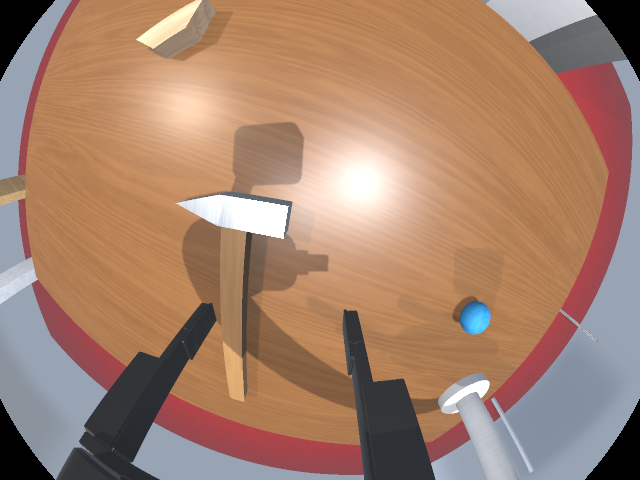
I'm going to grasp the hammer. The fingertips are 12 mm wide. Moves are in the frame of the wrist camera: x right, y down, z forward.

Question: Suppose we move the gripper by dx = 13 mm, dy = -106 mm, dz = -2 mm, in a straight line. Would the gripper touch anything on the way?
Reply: No

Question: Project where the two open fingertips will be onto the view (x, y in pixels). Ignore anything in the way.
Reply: (238, 125) and (365, 123)

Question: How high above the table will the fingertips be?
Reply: 42 mm

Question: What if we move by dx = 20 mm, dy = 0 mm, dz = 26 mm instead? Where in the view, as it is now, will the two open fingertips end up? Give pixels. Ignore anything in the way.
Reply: (258, 302) and (368, 303)

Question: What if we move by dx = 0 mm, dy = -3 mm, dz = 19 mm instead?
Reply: (226, 298) and (339, 303)

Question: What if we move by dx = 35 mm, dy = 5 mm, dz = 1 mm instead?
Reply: (274, 324) and (404, 322)

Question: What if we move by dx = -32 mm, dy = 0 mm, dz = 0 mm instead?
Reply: (171, 305) and (282, 318)

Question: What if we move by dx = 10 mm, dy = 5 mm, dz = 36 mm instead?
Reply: (249, 304) and (351, 307)

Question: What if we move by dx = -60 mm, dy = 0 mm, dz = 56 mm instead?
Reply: (183, 286) and (258, 292)

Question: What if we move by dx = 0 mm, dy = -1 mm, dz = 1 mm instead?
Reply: (215, 309) and (342, 315)
